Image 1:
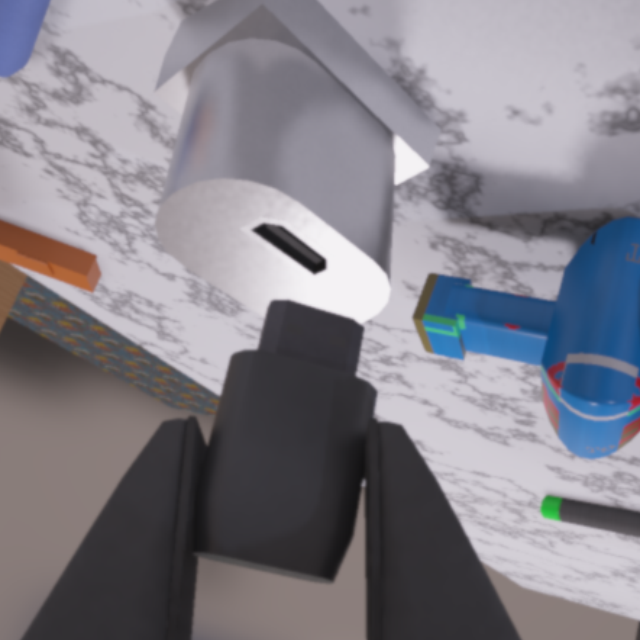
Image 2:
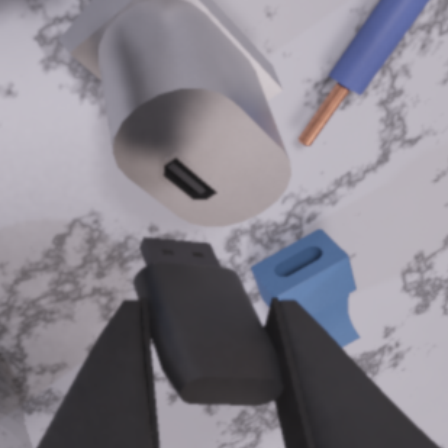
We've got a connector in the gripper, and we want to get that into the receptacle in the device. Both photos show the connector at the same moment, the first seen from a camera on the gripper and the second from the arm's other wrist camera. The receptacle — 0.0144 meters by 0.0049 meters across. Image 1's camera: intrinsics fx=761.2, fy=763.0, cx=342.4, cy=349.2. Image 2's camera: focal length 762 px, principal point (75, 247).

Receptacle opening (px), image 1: (294, 247)
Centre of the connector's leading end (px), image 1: (318, 313)
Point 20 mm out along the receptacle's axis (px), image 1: (279, 359)
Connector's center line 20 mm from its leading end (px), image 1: (289, 449)
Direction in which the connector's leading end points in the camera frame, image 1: [0.17, -0.90, 0.39]
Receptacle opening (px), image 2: (187, 181)
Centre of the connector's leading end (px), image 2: (173, 247)
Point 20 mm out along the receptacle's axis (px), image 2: (206, 257)
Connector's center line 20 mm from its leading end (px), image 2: (203, 322)
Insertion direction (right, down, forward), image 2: [-0.07, -0.75, 0.65]
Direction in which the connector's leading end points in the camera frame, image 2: [-0.17, -0.65, 0.74]
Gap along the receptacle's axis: 14.2 mm
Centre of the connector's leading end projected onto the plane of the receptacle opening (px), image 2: (162, 195)
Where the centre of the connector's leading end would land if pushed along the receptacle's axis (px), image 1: (326, 235)

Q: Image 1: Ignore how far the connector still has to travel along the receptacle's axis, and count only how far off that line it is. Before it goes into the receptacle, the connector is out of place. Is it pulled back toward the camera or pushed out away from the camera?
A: Pulled back

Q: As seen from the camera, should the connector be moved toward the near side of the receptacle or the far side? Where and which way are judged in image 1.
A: far

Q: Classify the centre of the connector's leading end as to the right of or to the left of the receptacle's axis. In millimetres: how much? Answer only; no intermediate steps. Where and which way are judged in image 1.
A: 4.6 mm right

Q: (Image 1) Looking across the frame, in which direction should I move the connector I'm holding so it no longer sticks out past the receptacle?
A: To the left.

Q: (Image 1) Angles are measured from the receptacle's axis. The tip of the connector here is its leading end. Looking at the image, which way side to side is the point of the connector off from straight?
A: Right

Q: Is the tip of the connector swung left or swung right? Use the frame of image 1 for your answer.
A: It's swung right.

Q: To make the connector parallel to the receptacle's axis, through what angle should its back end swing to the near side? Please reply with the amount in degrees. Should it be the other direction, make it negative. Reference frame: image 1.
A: 8

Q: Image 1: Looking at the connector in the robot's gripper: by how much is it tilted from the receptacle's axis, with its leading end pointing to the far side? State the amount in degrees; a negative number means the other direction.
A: -8

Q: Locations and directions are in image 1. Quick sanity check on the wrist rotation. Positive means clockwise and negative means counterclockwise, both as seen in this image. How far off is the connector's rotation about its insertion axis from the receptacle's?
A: -31°

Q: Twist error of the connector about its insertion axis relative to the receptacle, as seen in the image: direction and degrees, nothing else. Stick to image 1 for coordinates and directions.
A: counterclockwise 31°
